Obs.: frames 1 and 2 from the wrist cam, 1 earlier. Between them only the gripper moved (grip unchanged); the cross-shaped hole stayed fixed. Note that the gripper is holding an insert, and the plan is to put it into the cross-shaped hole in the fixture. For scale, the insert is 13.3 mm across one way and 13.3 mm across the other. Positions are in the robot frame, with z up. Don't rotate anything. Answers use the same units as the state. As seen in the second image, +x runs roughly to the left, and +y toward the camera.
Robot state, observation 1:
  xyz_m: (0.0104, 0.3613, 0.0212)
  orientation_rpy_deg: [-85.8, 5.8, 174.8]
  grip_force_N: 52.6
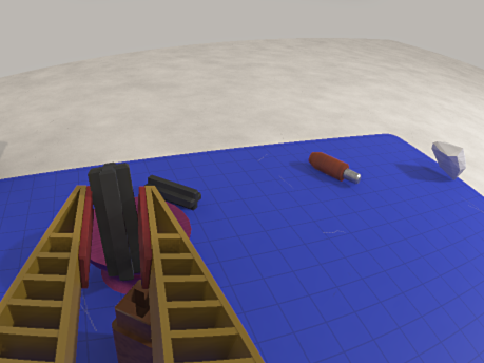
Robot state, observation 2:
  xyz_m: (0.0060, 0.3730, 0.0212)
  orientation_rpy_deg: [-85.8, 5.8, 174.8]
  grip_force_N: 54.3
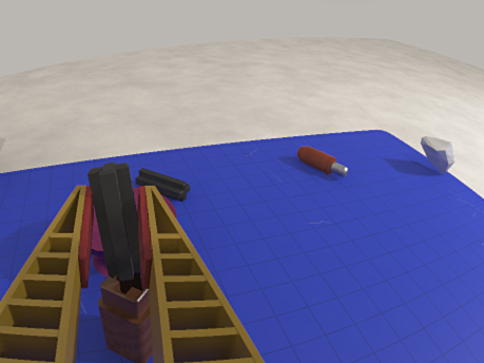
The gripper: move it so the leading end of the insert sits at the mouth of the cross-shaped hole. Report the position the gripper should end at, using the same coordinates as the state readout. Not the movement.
(0.0054, 0.3725, 0.0170)
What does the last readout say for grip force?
54.3 N
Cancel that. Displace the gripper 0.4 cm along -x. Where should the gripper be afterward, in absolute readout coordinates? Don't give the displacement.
(0.0020, 0.3730, 0.0212)
